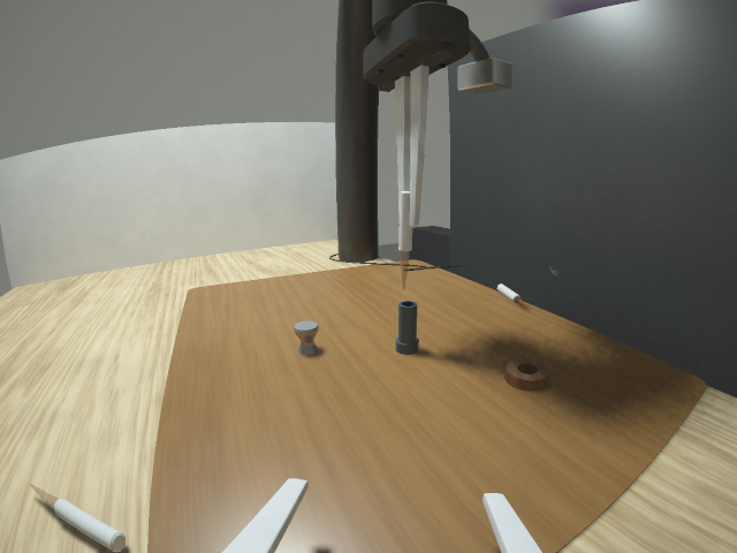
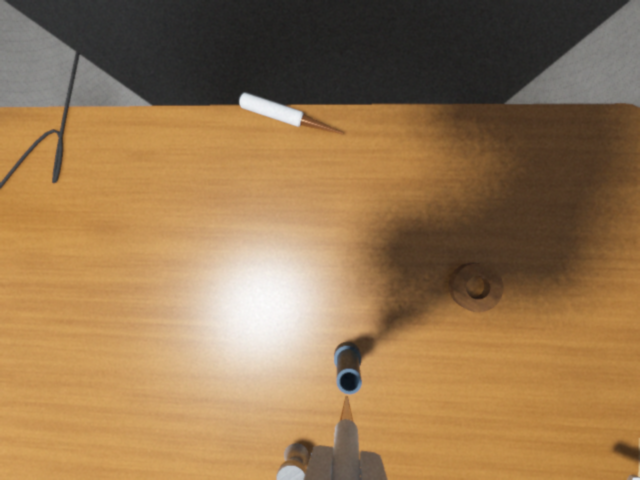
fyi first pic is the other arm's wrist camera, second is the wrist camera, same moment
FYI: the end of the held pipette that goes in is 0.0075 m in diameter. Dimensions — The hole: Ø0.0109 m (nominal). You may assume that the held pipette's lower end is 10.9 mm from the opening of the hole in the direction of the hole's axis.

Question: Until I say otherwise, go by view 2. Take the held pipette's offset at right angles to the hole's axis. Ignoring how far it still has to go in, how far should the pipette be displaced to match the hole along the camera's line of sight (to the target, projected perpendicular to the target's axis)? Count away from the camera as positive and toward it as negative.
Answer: -2.9 mm
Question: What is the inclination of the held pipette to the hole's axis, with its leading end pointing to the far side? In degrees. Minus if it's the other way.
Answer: 3.2
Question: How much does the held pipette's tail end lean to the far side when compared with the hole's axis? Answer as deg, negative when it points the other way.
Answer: -3.2
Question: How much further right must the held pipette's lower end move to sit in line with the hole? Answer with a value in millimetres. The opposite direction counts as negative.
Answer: 1.8
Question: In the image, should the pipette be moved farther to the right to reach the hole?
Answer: Yes
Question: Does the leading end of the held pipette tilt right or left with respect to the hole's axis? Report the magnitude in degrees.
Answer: Right, 1.4 degrees
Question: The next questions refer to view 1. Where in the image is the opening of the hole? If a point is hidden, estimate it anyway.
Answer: [408, 303]
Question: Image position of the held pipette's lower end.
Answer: [403, 290]
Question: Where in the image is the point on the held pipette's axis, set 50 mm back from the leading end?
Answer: [406, 222]
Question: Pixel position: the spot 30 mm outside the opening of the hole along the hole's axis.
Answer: [408, 265]
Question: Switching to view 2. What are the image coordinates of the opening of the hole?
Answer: [349, 381]
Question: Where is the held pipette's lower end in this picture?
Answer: [346, 397]
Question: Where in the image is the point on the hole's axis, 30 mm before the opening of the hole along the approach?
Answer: [351, 412]
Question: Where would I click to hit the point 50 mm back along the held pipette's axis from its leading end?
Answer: [346, 463]
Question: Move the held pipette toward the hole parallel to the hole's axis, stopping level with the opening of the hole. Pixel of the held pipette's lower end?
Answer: [346, 386]
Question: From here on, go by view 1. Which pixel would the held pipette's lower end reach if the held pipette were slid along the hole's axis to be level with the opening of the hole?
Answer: [403, 303]
